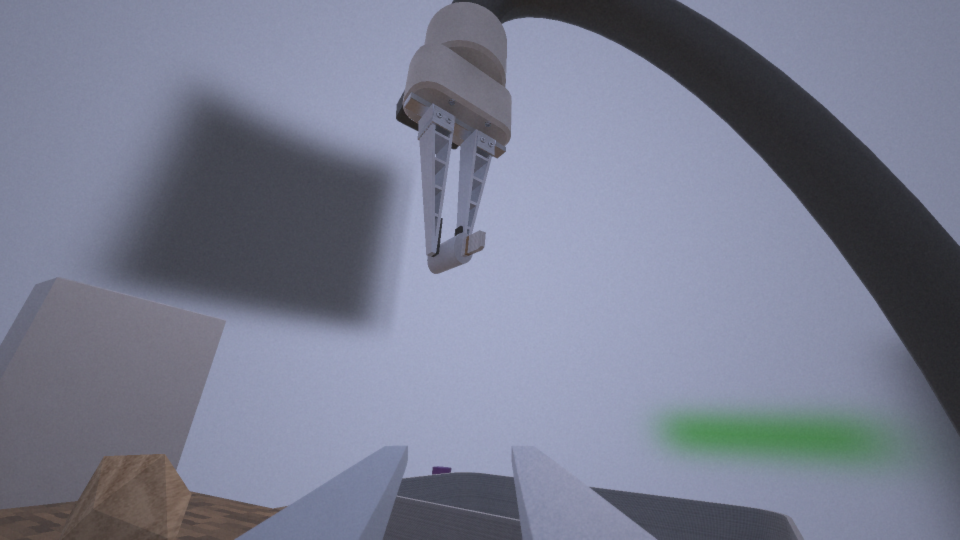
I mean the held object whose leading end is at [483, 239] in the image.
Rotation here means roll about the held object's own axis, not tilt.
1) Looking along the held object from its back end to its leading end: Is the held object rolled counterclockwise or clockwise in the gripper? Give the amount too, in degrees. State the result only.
2° clockwise
